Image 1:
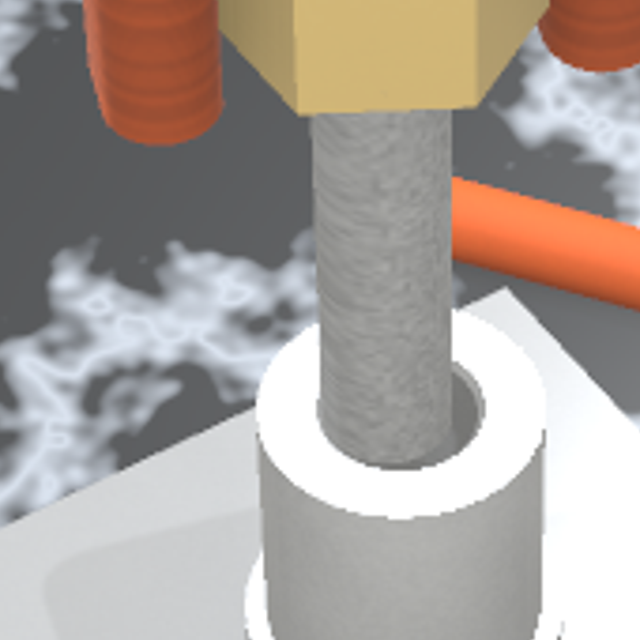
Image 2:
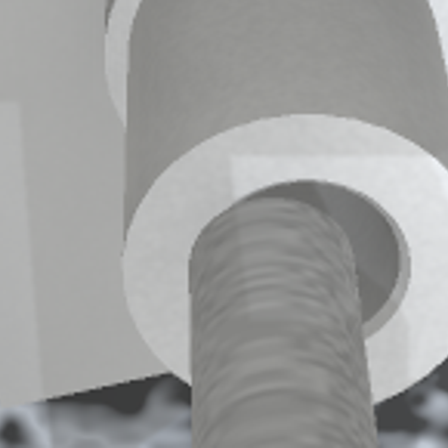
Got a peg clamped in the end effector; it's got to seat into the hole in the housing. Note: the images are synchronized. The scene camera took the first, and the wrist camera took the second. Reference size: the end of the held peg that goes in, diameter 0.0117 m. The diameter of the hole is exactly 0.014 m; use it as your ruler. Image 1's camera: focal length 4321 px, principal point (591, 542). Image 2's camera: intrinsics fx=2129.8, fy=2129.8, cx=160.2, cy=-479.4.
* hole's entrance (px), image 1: (401, 408)
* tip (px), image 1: (387, 415)
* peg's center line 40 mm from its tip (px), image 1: (380, 85)
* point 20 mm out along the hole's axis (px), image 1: (398, 251)
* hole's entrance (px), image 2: (304, 269)
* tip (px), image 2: (271, 267)
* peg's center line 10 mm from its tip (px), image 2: (278, 367)
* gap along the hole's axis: 2.4 mm
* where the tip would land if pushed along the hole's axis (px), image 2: (269, 245)
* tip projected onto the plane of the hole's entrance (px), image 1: (387, 432)
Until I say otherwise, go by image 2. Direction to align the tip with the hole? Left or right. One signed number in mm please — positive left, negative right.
-2.3
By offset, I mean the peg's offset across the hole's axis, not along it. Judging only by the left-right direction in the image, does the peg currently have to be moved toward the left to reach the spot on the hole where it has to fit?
No
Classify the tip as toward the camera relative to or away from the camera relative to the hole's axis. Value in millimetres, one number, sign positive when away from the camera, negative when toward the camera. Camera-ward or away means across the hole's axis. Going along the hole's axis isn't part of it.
-2.3
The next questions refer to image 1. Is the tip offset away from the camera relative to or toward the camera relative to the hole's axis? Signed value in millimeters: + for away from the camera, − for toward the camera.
-3.0
